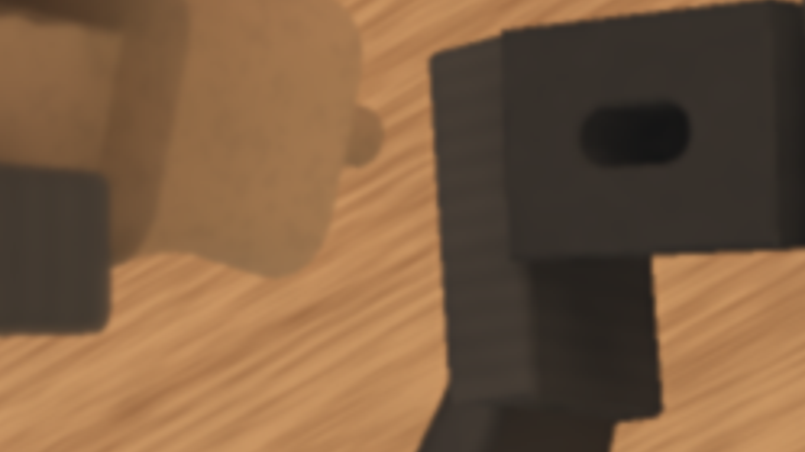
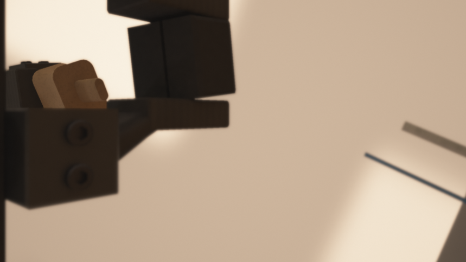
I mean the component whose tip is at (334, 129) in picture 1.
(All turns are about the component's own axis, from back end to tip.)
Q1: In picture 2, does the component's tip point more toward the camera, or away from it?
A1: Toward
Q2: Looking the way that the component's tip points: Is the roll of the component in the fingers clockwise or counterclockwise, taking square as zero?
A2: Clockwise
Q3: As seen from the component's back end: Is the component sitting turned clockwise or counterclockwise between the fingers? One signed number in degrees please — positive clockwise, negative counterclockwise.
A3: +16
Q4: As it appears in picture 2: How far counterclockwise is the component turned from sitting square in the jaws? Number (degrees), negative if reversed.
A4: +16
